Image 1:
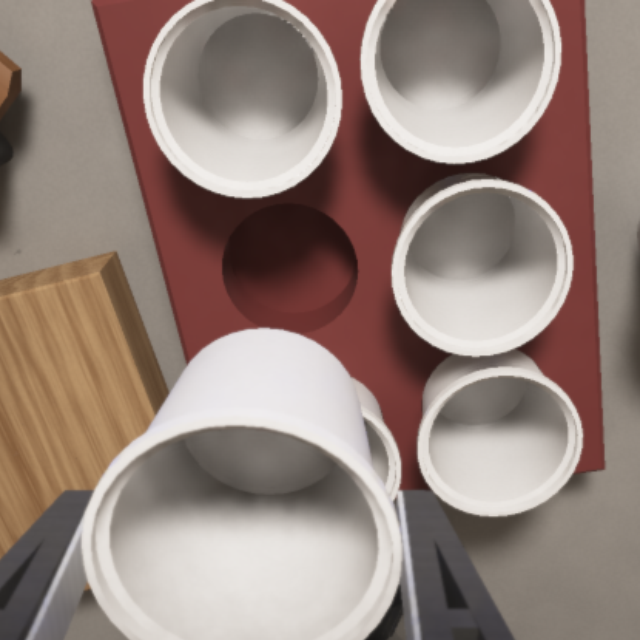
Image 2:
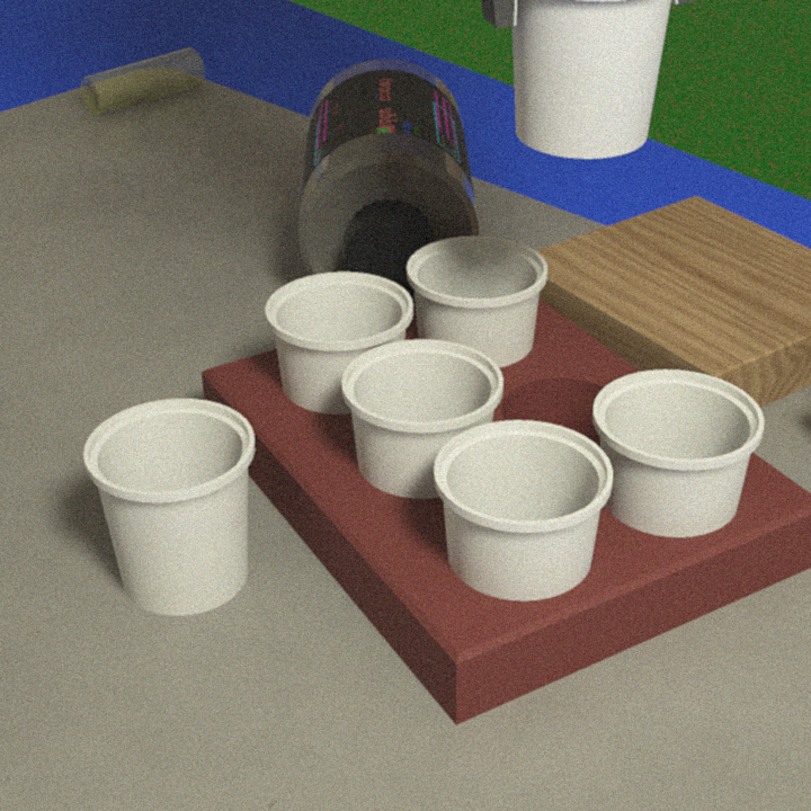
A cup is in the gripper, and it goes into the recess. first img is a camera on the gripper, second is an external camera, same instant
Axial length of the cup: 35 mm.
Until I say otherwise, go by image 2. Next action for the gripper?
It's lined up and straight, so push it straight in.
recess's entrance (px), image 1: (290, 271)
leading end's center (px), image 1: (267, 416)
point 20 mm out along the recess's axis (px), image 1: (285, 302)
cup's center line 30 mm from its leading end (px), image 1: (247, 532)
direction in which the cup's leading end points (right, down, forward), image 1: [-0.01, -0.42, 0.91]
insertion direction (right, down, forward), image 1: [-0.02, -0.43, 0.90]
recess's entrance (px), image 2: (563, 410)
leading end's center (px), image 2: (581, 132)
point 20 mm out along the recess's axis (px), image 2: (568, 337)
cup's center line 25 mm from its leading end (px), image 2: (589, 14)
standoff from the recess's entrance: 70.0 mm
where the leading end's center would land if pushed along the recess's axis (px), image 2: (564, 411)
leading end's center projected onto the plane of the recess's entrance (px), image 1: (290, 270)
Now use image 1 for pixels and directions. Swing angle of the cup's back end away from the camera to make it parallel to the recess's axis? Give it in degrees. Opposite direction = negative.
0
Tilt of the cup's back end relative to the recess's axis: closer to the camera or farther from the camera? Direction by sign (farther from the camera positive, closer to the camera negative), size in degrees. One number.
0
